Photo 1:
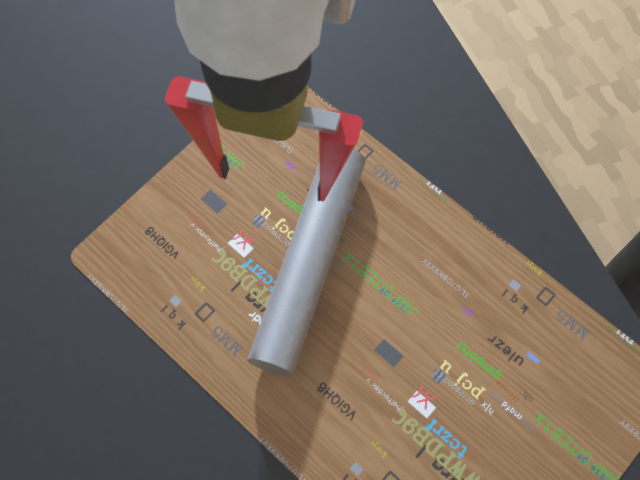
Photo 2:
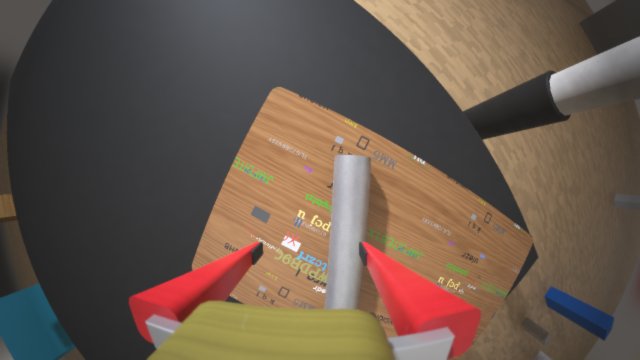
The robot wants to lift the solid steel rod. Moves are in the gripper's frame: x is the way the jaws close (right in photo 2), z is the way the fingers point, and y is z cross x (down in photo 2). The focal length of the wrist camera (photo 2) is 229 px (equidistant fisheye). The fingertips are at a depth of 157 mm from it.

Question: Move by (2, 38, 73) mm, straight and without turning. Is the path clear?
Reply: No.
